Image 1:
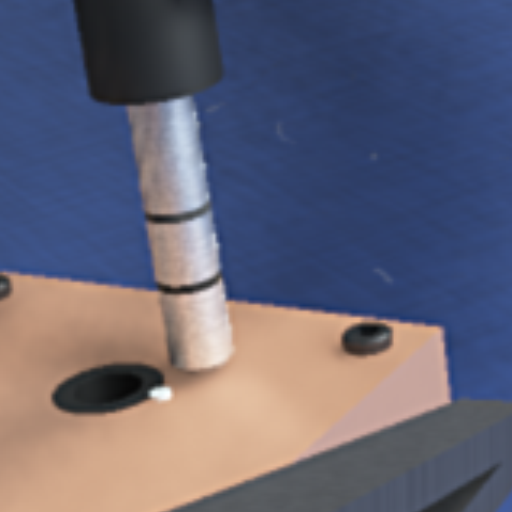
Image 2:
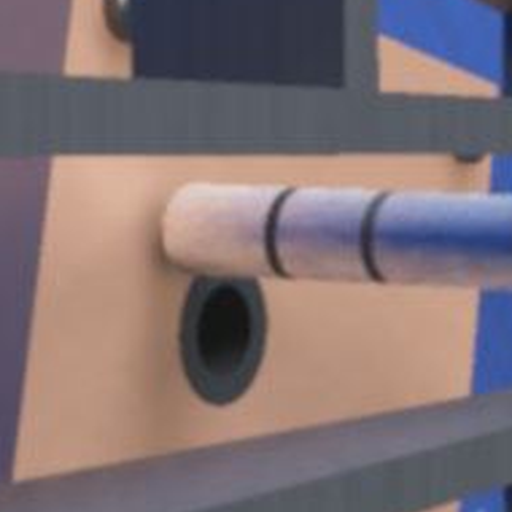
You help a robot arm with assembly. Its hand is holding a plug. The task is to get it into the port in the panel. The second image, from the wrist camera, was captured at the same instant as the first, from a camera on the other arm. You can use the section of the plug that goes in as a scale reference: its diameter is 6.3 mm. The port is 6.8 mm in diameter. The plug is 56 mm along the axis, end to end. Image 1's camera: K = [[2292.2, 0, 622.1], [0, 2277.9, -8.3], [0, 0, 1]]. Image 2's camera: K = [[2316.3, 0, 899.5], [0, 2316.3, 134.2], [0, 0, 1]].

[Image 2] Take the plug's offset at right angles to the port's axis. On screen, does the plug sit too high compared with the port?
Yes
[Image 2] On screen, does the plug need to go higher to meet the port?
No
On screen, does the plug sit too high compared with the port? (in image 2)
Yes
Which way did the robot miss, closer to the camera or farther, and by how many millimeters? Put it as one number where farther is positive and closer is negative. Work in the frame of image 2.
-6 mm
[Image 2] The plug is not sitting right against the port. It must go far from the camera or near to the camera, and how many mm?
Far from the camera, by 6 mm.
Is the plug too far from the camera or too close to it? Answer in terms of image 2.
Too close to the camera, by 6 mm.
